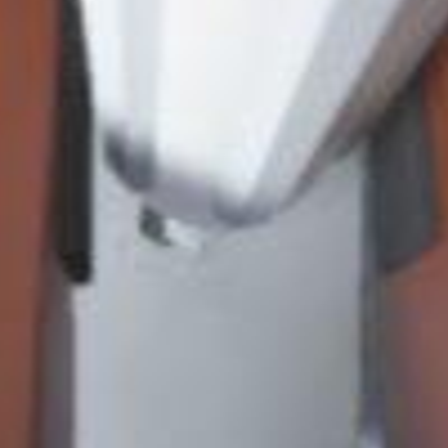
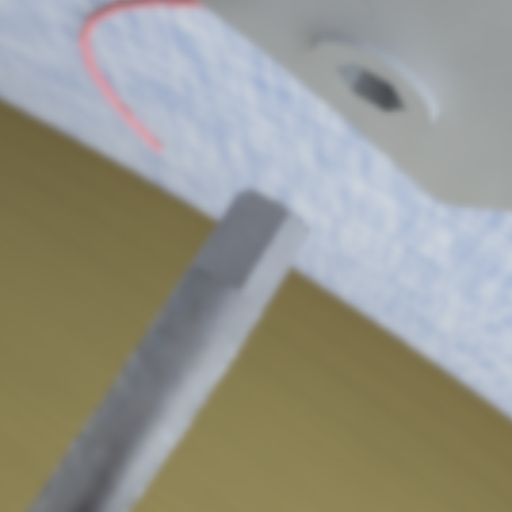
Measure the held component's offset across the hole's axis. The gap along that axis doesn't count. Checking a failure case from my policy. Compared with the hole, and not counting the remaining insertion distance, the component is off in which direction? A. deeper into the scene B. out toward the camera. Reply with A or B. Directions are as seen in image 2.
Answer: B

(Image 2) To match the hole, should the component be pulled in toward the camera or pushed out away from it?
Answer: Pushed out

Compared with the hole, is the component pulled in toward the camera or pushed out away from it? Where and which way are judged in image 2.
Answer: Pulled in

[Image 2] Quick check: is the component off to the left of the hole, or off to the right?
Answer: It's off to the left.

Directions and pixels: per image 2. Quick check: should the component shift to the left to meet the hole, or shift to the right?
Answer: It should shift to the right.
